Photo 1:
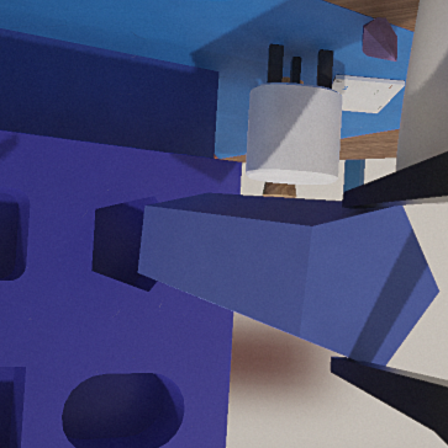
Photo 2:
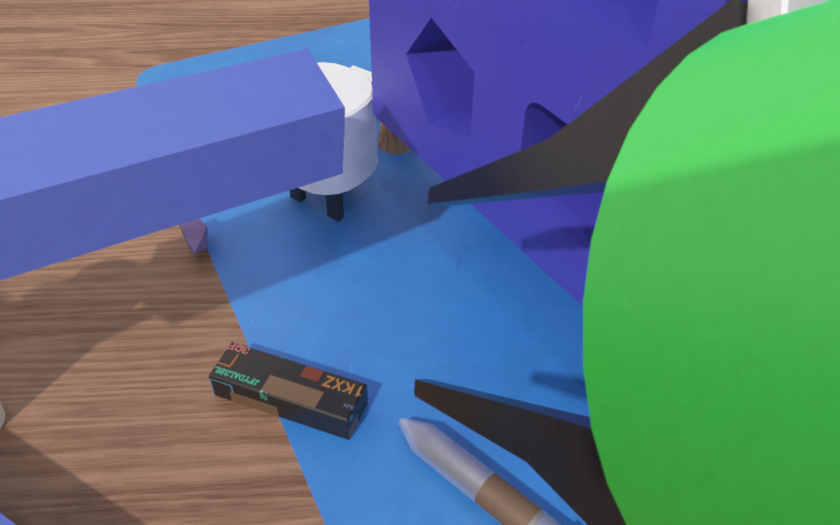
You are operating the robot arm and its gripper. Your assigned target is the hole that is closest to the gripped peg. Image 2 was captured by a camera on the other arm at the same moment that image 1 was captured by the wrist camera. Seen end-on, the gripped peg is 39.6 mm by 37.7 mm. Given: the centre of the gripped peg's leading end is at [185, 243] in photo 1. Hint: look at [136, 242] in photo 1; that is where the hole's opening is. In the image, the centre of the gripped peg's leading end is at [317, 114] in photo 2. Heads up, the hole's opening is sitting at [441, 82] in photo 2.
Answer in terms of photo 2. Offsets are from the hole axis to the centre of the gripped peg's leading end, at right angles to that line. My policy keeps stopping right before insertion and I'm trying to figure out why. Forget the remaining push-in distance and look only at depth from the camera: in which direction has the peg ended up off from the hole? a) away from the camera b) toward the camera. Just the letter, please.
a
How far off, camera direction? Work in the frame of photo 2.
5 mm too far from the camera.
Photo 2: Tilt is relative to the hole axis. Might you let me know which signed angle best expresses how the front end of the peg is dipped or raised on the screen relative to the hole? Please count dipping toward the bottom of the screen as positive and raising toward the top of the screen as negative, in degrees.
+4°
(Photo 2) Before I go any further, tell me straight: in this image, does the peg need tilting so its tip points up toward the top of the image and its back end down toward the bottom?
Yes
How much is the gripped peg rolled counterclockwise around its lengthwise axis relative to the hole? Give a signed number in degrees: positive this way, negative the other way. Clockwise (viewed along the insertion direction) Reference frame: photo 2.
-1
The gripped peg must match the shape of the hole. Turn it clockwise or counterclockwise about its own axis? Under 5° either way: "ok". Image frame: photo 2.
ok
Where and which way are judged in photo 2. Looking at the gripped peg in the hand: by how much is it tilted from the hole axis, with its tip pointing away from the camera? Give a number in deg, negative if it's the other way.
3
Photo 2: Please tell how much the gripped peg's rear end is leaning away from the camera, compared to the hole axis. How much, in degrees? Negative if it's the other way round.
-3
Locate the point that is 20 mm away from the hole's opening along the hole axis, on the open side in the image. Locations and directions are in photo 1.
[150, 242]
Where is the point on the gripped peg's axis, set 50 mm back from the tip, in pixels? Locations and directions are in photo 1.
[239, 256]
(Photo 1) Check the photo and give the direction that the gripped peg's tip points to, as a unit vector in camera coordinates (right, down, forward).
[-0.51, -0.09, 0.85]
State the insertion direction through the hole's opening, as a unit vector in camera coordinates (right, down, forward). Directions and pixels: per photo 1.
[-0.52, -0.01, 0.86]
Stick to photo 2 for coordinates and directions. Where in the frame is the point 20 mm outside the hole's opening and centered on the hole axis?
[391, 100]
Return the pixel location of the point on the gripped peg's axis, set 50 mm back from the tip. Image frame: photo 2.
[164, 155]
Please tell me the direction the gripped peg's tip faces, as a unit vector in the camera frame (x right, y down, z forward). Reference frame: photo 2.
[0.83, -0.32, 0.46]
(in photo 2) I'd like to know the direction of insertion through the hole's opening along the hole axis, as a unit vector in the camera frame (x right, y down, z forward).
[0.83, -0.39, 0.40]
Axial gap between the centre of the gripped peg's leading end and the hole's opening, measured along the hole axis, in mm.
44 mm
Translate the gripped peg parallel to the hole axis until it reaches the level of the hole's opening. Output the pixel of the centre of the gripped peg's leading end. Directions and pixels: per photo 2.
[430, 73]
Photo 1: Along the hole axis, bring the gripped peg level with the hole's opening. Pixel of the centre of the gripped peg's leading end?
[150, 244]
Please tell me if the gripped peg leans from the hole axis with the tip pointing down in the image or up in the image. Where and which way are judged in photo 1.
up
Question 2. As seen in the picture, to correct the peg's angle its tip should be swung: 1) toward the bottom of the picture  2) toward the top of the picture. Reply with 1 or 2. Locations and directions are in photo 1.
1
